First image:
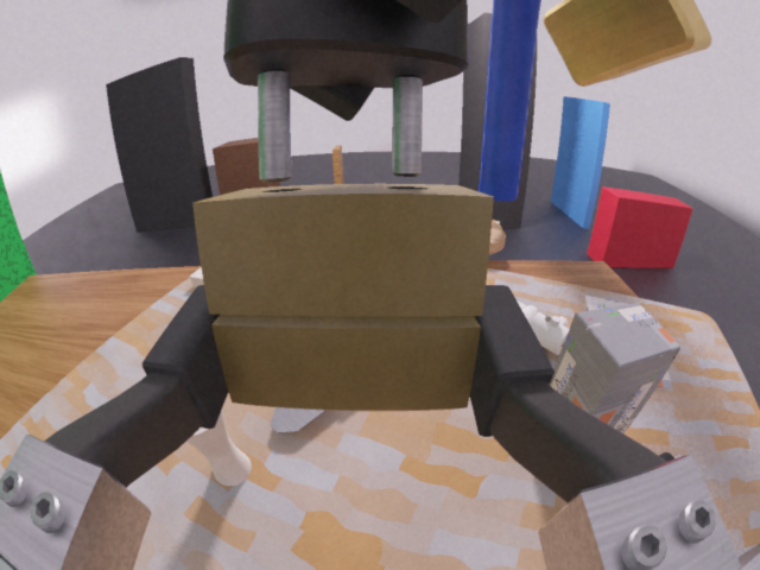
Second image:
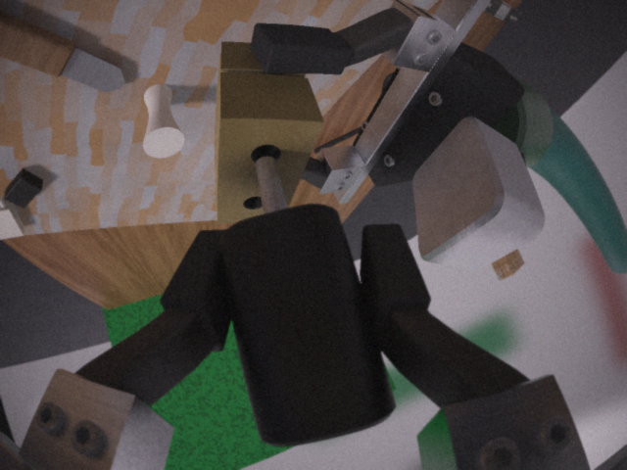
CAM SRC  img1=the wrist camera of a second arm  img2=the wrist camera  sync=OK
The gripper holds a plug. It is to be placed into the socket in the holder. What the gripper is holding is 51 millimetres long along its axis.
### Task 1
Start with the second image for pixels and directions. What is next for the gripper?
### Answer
Turn the plug 19.4° clockwise, as seen from its back end. Move the plug 2.8 mm left. Then slide it straight in.
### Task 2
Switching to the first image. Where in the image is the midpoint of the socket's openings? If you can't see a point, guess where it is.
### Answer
[343, 188]
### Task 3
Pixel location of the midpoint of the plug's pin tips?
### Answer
[343, 177]
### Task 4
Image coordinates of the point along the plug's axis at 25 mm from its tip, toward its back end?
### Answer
[345, 10]
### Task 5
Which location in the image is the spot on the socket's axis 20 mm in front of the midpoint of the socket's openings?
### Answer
[343, 58]
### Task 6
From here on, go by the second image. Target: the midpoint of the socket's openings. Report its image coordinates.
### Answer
[259, 181]
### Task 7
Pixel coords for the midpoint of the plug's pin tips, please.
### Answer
[272, 186]
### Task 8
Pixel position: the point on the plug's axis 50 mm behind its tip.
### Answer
[327, 410]
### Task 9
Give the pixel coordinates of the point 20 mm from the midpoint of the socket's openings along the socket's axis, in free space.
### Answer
[272, 260]
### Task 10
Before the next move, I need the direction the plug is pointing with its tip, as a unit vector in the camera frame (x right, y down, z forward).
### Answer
[-0.25, -0.89, 0.39]
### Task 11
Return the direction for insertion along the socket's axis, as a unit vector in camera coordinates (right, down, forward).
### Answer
[-0.22, -0.89, 0.39]
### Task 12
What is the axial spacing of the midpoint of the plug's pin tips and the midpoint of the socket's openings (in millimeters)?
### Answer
1.8 mm
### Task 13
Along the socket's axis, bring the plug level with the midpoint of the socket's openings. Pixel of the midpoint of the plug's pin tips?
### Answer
[271, 180]
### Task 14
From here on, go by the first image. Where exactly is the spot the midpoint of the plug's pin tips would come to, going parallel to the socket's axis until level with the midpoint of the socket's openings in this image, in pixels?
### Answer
[344, 189]
